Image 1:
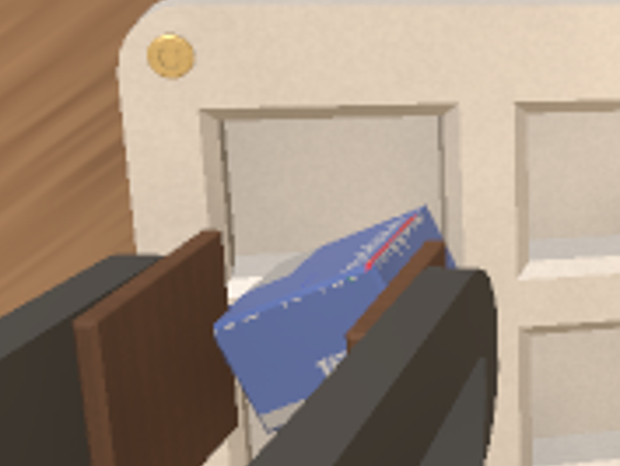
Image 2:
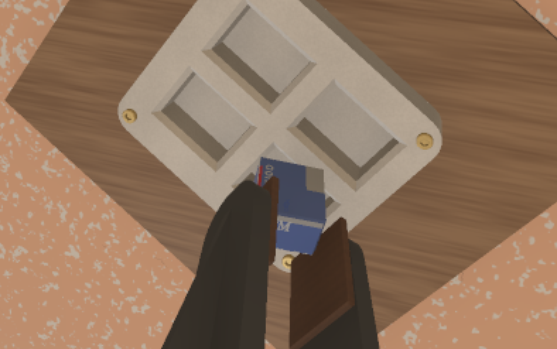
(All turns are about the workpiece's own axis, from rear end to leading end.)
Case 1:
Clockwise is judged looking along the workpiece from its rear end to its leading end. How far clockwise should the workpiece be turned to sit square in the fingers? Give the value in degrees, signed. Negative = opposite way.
24
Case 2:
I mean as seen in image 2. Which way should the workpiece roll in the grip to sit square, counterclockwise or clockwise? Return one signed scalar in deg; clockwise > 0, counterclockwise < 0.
24
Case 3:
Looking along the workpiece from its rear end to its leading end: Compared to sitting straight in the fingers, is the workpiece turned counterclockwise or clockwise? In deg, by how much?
24 degrees counterclockwise
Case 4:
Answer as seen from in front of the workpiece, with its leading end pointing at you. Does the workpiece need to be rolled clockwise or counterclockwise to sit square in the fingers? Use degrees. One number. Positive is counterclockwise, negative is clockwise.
24
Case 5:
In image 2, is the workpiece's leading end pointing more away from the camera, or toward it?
Away
